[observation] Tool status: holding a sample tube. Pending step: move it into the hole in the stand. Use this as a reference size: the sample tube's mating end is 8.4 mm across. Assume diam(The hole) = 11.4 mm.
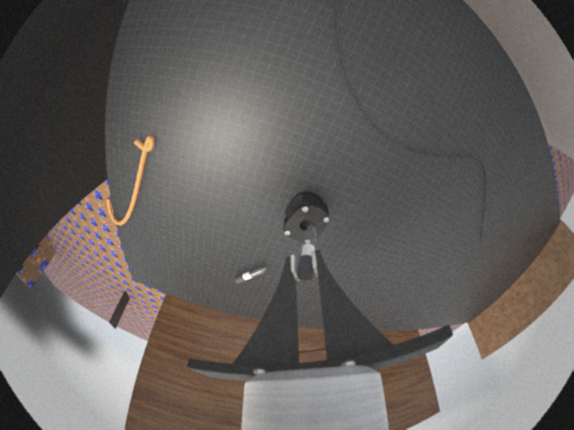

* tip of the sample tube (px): (311, 225)

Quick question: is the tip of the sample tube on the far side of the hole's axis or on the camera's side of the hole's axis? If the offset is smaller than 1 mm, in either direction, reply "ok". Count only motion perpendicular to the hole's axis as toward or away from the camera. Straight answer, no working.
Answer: camera's side

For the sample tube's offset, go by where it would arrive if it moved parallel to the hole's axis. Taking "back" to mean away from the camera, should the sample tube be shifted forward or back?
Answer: back

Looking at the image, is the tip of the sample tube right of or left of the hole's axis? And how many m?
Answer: 0.004 m right

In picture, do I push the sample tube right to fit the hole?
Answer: No
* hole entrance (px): (306, 226)
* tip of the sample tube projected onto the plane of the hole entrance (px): (310, 218)
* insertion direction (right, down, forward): [0.01, -0.57, 0.82]
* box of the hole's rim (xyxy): [299, 220, 313, 231]
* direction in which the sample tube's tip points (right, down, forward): [0.18, -0.63, 0.76]
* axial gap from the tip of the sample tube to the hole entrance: 0.009 m
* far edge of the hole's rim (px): (307, 231)
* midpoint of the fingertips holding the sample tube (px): (304, 257)
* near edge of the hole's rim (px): (305, 220)

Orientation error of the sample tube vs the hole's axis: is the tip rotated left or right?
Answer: right
